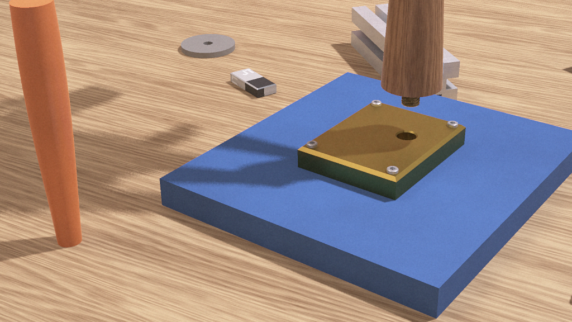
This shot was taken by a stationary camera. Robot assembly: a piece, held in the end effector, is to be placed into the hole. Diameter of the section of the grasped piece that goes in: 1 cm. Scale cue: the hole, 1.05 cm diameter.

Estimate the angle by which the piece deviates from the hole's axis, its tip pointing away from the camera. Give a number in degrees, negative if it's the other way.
0
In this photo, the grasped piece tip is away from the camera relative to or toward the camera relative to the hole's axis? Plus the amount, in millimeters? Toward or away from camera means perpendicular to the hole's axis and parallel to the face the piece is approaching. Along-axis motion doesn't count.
away, 1.2 mm
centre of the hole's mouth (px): (406, 135)
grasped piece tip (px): (410, 103)
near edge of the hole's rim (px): (406, 139)
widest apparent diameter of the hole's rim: 20 px
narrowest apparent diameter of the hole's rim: 9 px
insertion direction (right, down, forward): [0.01, 0.88, 0.47]
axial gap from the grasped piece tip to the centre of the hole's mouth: 18.0 mm
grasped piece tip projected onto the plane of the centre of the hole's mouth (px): (408, 134)
